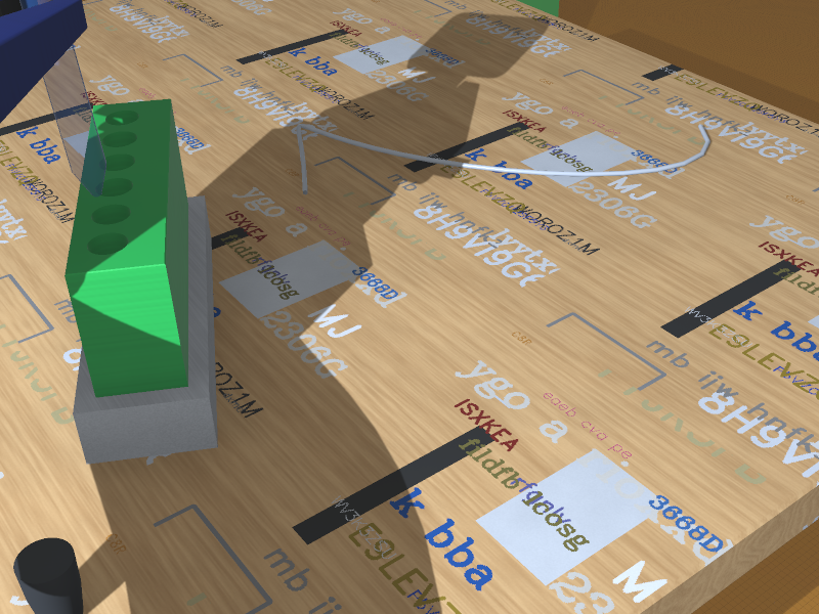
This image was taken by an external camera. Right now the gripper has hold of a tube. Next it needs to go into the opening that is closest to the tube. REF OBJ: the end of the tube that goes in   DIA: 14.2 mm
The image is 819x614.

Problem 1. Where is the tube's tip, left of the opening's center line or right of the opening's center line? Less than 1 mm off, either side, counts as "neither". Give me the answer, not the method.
Left

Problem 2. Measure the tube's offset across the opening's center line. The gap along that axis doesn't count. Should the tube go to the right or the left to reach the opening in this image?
The right

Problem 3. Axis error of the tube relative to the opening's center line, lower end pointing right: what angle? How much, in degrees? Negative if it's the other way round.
3

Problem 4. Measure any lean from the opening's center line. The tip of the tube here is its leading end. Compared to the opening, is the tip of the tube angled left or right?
Right.

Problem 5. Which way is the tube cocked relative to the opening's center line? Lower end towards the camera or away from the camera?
Towards

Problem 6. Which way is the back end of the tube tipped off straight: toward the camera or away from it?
The back end is tipped away from the camera.

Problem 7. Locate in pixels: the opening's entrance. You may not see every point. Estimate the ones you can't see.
[111, 214]

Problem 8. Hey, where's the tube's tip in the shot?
[97, 195]

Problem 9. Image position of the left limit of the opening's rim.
[91, 217]

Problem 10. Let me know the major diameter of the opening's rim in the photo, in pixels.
40 px

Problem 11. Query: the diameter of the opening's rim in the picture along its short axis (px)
19 px

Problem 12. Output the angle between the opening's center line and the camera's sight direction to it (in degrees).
61 degrees

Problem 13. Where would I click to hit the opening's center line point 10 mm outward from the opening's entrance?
[106, 193]

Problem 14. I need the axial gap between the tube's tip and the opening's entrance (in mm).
10.2 mm

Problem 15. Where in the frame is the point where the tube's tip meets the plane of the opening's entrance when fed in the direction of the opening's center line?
[101, 216]

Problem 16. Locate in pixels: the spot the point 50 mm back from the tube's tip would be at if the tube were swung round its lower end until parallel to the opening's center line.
[72, 82]
